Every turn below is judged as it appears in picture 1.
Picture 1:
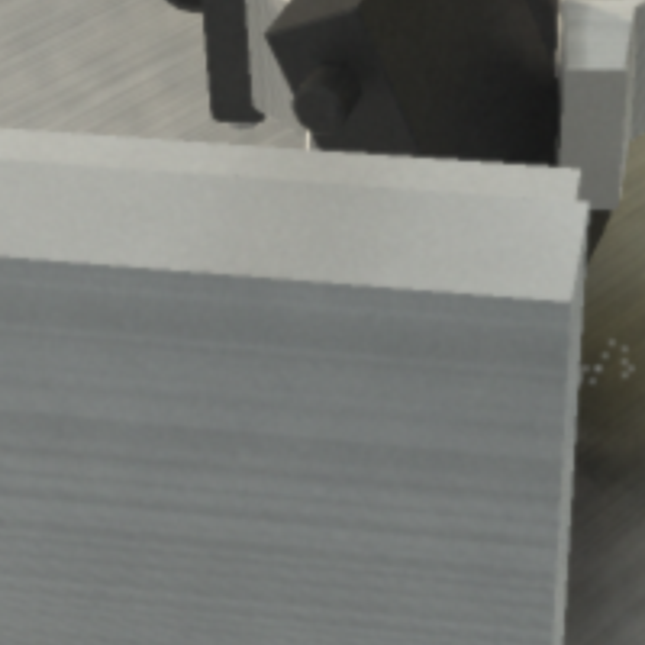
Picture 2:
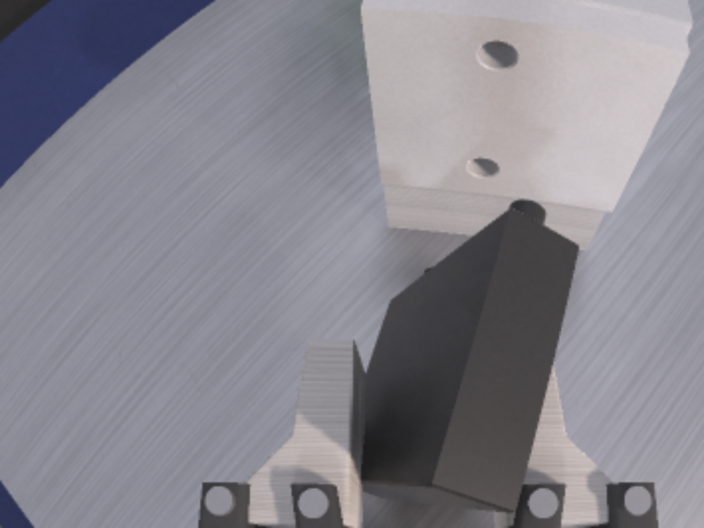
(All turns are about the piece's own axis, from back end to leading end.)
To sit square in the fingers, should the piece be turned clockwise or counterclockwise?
Clockwise
